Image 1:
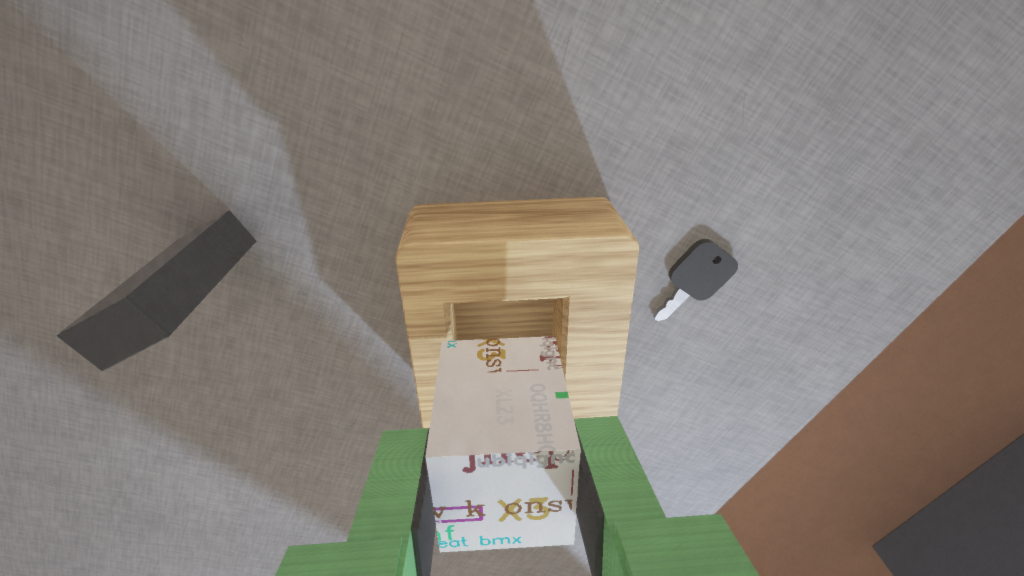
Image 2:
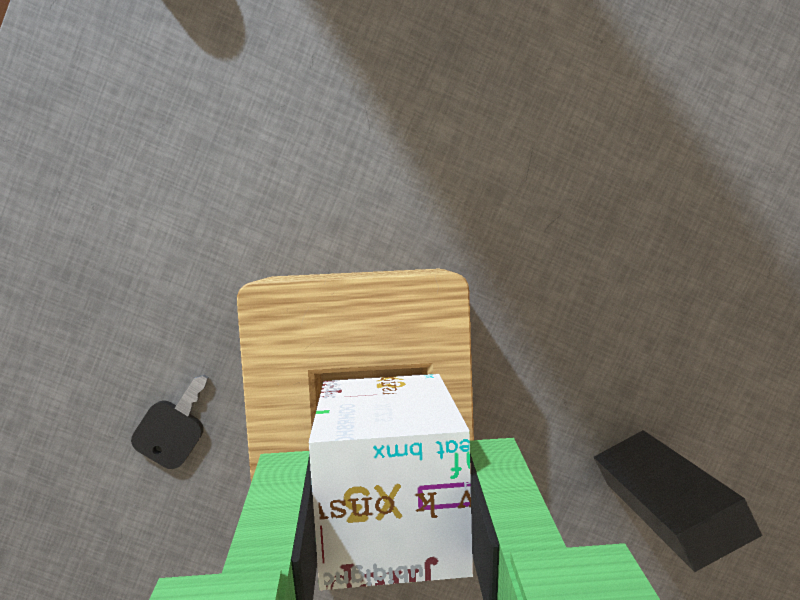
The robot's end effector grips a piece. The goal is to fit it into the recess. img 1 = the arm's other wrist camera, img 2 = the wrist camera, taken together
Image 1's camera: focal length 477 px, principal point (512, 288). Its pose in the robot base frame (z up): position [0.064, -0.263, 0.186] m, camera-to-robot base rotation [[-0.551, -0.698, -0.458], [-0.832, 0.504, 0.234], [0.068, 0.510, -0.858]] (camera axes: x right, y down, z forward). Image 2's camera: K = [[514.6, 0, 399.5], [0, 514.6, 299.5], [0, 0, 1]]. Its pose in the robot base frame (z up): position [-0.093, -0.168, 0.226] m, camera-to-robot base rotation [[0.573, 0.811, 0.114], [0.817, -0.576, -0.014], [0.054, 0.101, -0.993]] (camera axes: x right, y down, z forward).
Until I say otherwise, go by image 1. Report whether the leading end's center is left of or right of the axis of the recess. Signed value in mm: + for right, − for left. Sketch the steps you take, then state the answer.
Leading end at (500, 382), recess at (508, 349)
Gap along the axis ≈ 15.1 mm
Pushed straight in, it lands at (498, 356)
Its miss has a component of 10.0 px left
Scale that way ≈ 2.55 px/mm
Offset = 10.0 / 2.55 = 3.9 mm
Answer: -3.9
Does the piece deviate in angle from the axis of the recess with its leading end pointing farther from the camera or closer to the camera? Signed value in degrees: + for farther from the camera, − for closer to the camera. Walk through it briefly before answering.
If it were straight, the piece would be seen about 42° from end-on
It's seen about 40° from end-on
Its tail end leans 42 - 40 = 2° closer to the camera, so its leading end points farther from the camera
Answer: 2
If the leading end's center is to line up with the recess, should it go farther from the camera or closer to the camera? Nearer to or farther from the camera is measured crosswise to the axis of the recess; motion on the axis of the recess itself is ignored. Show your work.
Image 1: leading end at (500, 382), recess at (508, 349)
Image 2: leading end at (384, 432), recess at (373, 427)
Let g be the gap along the axis, d the offset away from image 1's camera, and s the offset to the right in image 1
s ≈ -3.9 mm
In image 1 it looks 11.7 mm out along the axis: 0.62 g + 0.79 d + 0.01 s = 11.7
In image 2 it looks 1.9 mm out along the axis: 0.34 g - 0.94 d + 0.07 s = 1.9
Solving: g = 15.0 mm, d = 3.1 mm
Answer: Closer
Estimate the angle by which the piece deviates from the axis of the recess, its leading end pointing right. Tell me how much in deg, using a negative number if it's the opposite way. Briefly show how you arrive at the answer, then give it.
Leading end at (500, 382)
50 mm back along its center line: (505, 501)
If it were straight, that would be at (508, 505)
The difference has a component of 3.1 px left
At about 3.62 px/mm, that's 3.1 / 3.62 = 0.9 mm
Its tail end leans asin(0.9 / 50) = 1° that way, so its leading end points right
Answer: 1
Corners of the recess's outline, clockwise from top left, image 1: (448, 306), (564, 300), (560, 387), (457, 393)
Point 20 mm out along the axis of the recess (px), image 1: (511, 384)
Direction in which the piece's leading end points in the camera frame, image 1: [-0.05, -0.48, 0.88]
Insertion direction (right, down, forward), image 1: [-0.07, -0.51, 0.86]
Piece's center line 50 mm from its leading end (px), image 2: (393, 509)
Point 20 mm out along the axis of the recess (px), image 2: (374, 447)
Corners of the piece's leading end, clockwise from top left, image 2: (323, 381), (438, 374), (442, 481), (330, 490)
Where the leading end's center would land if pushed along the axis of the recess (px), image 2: (383, 418)
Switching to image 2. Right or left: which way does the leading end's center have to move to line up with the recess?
Left
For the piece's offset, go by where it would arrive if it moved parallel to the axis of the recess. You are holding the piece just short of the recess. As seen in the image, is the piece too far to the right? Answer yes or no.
Yes
